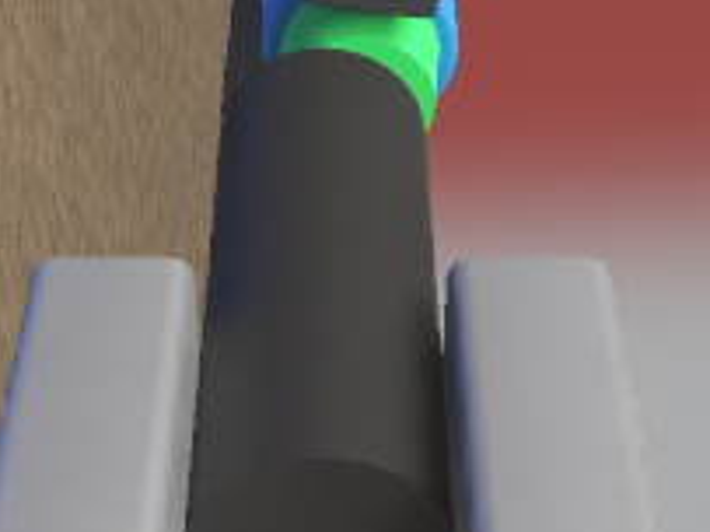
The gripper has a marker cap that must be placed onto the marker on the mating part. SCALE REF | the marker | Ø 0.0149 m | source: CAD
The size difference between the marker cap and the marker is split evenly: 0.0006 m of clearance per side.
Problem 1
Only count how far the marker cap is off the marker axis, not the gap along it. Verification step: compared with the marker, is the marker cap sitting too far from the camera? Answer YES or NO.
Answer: NO
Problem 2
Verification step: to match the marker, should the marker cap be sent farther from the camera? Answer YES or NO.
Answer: YES
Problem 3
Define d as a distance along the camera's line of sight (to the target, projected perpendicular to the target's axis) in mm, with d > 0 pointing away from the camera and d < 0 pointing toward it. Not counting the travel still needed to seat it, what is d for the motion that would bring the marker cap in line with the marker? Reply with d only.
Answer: 1
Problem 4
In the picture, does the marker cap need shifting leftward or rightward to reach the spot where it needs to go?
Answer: It needs shifting rightward.
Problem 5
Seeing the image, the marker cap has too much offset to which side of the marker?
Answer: The left
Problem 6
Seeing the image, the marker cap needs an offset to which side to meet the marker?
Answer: The right
